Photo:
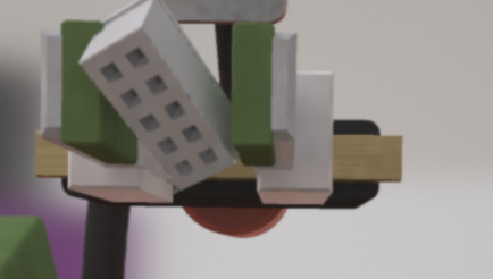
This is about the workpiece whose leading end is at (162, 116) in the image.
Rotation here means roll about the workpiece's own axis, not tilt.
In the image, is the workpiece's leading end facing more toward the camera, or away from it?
Toward

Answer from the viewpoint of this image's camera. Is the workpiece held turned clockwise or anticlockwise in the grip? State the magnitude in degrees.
Anticlockwise, 29 deg

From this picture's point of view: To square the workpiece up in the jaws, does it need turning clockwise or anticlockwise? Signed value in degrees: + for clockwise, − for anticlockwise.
29
